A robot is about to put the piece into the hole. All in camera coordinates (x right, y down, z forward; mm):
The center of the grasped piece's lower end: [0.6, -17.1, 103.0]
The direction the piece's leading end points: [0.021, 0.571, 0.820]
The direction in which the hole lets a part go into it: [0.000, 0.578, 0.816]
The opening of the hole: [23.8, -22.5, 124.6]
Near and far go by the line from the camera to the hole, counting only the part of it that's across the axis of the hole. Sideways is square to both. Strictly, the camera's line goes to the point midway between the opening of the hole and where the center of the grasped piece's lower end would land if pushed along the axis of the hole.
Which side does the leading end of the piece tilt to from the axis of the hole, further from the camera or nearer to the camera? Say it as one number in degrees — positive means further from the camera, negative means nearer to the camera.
+1
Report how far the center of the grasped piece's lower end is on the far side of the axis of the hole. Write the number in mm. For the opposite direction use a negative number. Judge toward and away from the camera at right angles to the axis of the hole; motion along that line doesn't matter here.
-20.1
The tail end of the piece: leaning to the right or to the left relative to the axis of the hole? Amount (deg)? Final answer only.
1 degree left
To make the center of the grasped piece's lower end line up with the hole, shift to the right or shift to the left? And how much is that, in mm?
20.4 mm right
